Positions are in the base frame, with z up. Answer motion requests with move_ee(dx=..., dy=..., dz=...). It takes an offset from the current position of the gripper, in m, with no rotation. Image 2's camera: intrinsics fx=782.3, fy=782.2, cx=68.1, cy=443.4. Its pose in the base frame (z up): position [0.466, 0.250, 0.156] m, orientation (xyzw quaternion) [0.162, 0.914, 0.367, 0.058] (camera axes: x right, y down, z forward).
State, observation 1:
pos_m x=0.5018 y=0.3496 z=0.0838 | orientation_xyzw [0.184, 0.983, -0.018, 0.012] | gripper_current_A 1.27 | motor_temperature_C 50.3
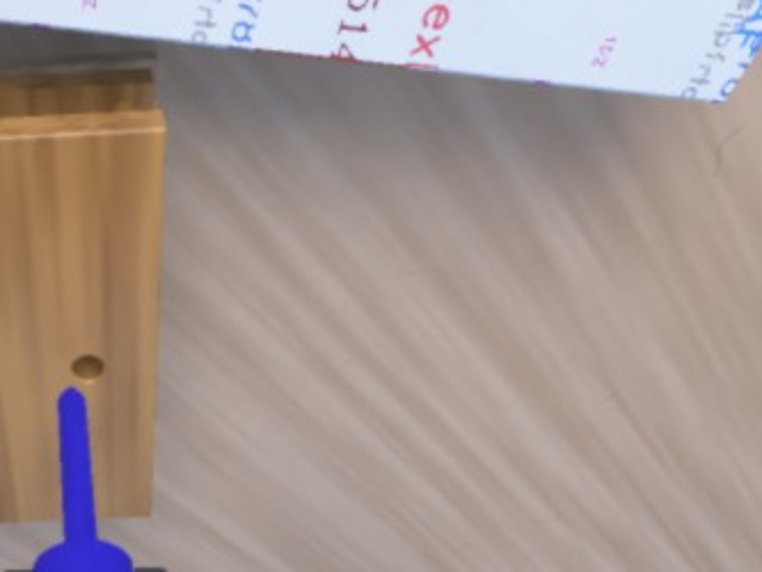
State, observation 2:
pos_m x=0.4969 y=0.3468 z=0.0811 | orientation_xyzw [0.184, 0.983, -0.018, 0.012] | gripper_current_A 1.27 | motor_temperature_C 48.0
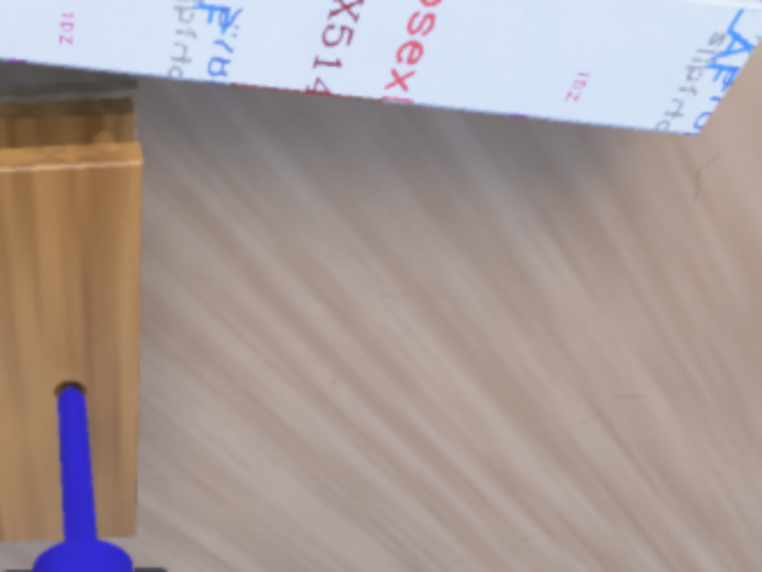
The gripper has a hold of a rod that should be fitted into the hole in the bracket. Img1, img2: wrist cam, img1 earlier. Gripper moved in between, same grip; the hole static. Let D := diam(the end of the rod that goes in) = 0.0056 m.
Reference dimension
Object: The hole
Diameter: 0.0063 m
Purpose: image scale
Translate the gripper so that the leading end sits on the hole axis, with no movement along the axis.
move_ee(dx=0.0013, dy=0.0033, dz=0.0000)
